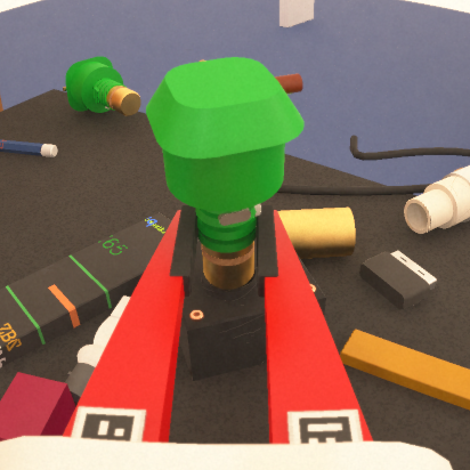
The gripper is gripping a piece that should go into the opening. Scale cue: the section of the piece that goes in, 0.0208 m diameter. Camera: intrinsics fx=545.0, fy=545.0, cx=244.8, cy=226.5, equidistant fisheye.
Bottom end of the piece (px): (229, 273)
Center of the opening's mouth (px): (230, 272)
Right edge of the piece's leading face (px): (251, 272)
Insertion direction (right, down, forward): [0.01, 0.82, 0.57]
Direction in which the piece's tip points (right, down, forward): [0.01, 0.75, 0.66]
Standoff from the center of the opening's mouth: 4.0 mm
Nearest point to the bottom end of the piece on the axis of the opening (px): (230, 265)
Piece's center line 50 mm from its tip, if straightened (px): (225, 165)
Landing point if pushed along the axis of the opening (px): (229, 280)
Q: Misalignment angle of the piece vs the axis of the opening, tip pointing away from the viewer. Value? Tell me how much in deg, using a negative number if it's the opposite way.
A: 7
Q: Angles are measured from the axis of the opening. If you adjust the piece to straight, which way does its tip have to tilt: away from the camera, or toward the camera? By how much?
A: Toward the camera, 7 degrees
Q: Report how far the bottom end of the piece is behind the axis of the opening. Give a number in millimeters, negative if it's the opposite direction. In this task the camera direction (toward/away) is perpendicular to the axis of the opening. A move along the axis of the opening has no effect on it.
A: -5.1
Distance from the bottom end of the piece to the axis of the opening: 5.2 mm
